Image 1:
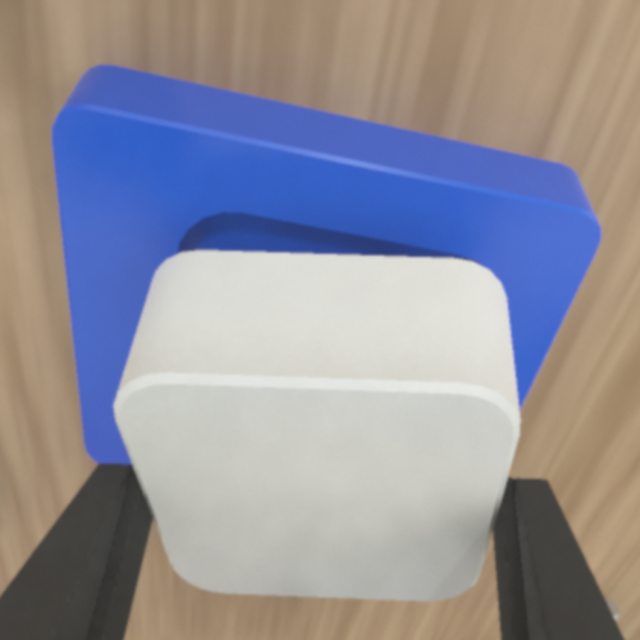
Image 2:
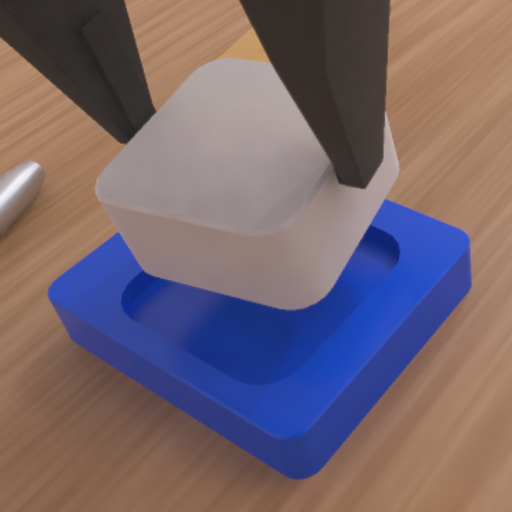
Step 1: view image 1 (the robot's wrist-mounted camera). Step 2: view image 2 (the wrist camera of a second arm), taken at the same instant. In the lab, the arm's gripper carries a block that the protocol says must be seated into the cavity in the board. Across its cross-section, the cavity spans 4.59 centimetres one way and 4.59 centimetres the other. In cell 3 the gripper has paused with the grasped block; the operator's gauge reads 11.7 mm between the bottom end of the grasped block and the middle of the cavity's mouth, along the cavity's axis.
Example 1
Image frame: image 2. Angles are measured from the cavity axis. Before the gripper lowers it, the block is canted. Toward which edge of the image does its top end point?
Left
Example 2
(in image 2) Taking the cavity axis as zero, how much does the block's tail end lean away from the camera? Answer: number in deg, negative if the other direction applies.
-2
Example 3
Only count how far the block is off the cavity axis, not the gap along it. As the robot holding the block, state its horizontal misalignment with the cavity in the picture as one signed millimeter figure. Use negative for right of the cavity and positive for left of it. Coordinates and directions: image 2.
-5.2 mm
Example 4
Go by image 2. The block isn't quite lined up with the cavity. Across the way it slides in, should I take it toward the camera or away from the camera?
toward
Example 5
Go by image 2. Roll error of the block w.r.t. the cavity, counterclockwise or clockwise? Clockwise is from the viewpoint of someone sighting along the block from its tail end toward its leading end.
Counterclockwise
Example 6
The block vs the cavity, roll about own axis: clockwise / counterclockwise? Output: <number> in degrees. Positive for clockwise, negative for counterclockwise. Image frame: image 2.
-11
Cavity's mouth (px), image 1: [324, 373]
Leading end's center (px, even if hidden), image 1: [331, 388]
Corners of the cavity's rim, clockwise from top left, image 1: [176, 199], [517, 266], [426, 492], [172, 457]
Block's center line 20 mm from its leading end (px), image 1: [321, 503]
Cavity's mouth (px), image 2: [262, 272]
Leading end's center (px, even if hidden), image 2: [273, 212]
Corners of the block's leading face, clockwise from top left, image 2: [241, 131], [406, 160], [314, 316], [131, 269]
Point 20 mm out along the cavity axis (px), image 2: [241, 200]
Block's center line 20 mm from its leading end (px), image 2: [242, 139]
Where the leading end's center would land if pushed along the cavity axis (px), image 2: [284, 253]
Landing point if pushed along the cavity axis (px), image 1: [332, 338]
